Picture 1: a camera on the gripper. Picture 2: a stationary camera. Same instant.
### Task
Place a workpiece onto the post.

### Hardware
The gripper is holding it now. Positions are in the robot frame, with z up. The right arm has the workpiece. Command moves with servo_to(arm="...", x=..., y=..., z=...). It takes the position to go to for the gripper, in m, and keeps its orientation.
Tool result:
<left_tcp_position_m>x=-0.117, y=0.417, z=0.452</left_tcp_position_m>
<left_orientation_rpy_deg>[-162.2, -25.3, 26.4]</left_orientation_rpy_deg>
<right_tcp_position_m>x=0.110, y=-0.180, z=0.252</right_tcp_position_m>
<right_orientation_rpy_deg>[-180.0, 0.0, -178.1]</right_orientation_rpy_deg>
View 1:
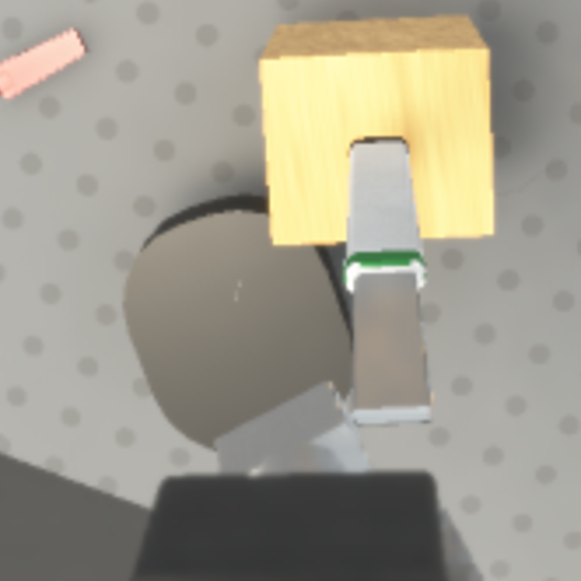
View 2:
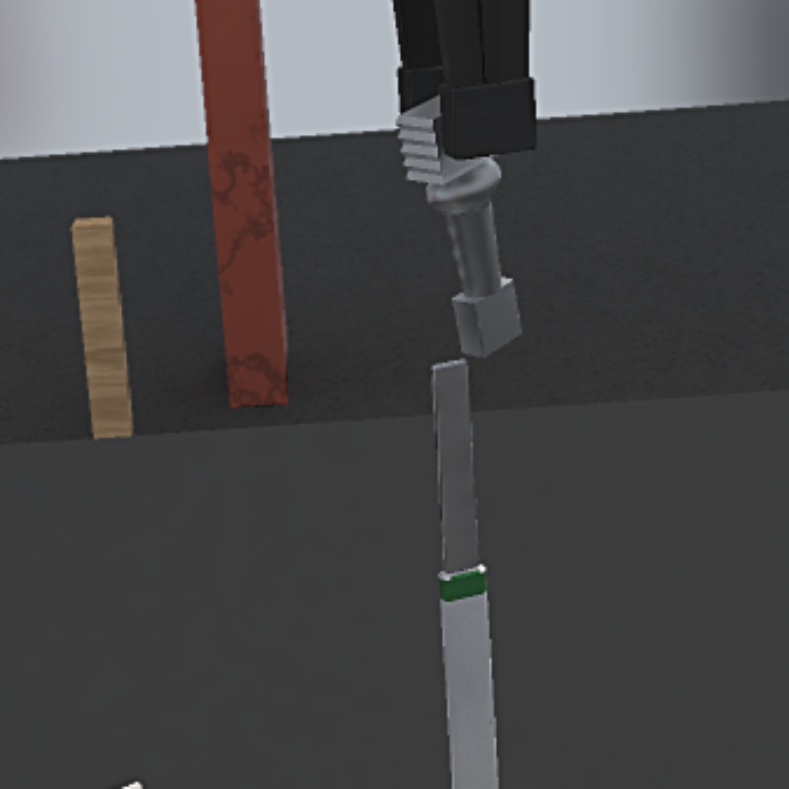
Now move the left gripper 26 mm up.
servo_to(arm="left", x=-0.117, y=0.417, z=0.478)
